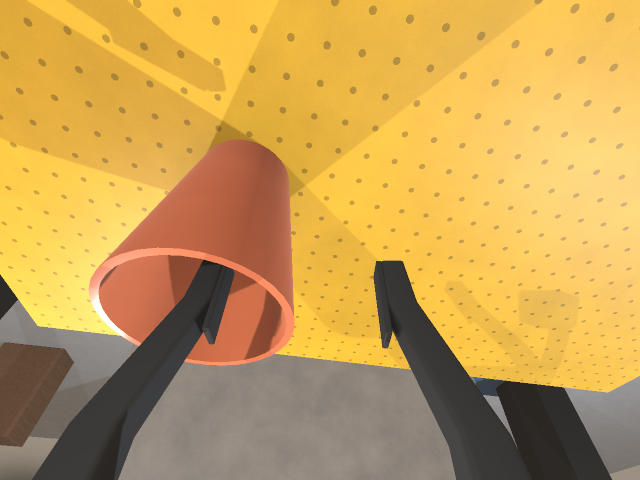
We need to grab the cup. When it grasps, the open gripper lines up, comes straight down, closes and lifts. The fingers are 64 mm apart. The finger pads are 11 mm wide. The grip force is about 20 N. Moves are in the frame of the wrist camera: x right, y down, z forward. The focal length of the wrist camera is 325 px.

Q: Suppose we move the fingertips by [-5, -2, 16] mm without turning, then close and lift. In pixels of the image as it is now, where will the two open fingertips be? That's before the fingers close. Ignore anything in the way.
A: [230, 259] and [358, 261]

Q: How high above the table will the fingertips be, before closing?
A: 75 mm

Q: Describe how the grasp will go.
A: It's held firmly, and lifts cleanly.

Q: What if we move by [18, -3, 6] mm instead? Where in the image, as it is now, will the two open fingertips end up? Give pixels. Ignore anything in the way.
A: [275, 258] and [411, 261]

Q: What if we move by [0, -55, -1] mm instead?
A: [232, 145] and [374, 146]

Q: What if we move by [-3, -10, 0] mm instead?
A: [225, 244] and [367, 246]

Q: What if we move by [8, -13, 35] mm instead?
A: [263, 237] and [378, 239]
